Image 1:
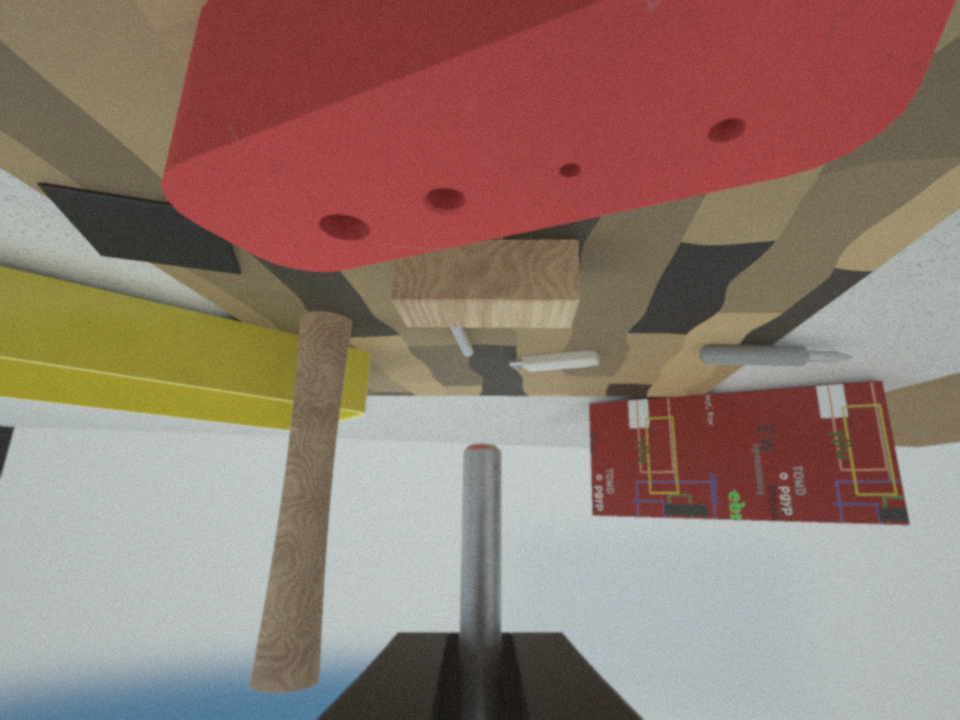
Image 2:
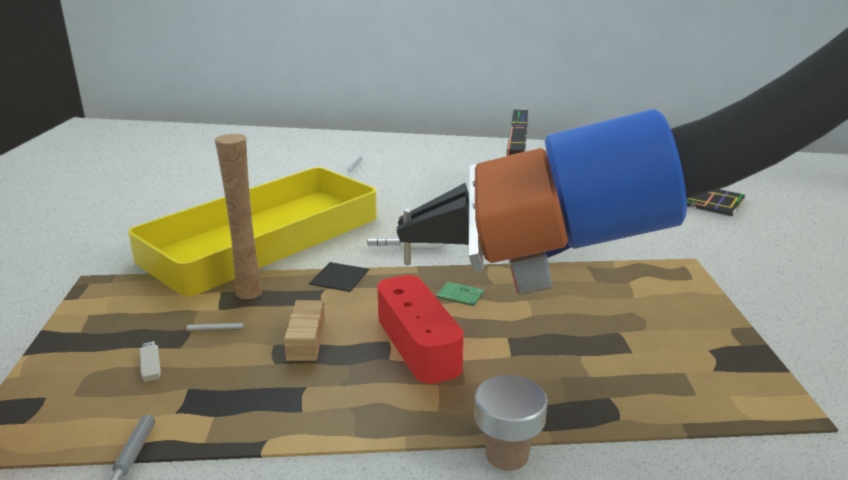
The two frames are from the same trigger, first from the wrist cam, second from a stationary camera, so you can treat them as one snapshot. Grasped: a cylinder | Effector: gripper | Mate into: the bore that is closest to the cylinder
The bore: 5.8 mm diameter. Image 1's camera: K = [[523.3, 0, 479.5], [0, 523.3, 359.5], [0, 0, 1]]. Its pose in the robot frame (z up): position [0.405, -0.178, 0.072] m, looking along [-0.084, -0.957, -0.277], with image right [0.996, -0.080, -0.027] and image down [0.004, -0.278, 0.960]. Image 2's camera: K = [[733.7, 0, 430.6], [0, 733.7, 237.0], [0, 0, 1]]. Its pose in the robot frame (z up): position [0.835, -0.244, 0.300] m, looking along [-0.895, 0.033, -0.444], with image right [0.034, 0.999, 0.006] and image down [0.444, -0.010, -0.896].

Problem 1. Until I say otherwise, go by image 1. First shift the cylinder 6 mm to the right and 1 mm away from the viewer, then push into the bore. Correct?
Not yet. That move goes the wrong way. Move the cylinder 6 mm to the left and 1 mm away from the viewer. Then slide it straight in.
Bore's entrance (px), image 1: (446, 202)
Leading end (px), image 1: (482, 445)
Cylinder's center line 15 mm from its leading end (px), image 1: (481, 573)
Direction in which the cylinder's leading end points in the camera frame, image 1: [0.01, -0.96, 0.28]
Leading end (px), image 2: (407, 264)
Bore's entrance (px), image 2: (408, 304)
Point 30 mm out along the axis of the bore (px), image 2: (407, 266)
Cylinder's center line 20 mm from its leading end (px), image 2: (407, 238)
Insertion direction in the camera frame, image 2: [-0.01, 0.90, 0.44]
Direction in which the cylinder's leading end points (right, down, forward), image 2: [-0.01, 0.89, 0.46]
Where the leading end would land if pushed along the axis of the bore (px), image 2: (408, 308)
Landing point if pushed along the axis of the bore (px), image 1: (488, 201)
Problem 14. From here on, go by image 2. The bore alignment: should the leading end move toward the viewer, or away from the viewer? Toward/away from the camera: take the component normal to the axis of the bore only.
Away
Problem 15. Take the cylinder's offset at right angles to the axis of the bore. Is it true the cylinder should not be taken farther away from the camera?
No
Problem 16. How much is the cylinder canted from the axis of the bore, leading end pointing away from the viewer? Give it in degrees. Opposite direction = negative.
1.0
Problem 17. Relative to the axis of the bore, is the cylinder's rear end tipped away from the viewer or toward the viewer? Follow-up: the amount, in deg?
1.0° toward
